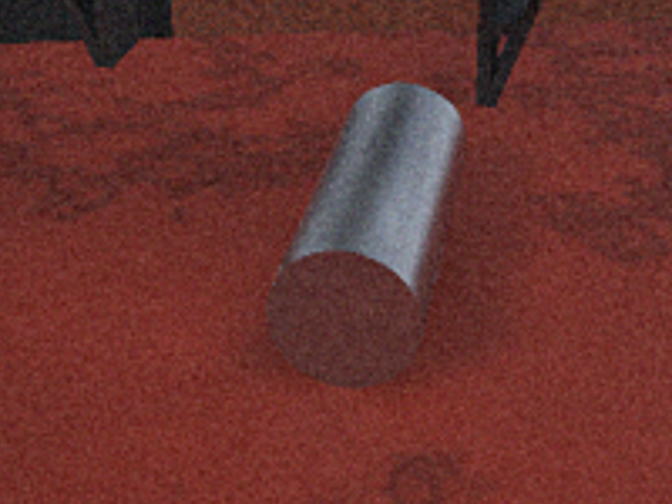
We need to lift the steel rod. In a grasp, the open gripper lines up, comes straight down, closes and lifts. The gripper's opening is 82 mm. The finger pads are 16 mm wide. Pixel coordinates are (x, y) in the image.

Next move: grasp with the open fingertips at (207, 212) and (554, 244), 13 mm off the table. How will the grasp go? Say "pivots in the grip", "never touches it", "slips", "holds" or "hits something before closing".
holds
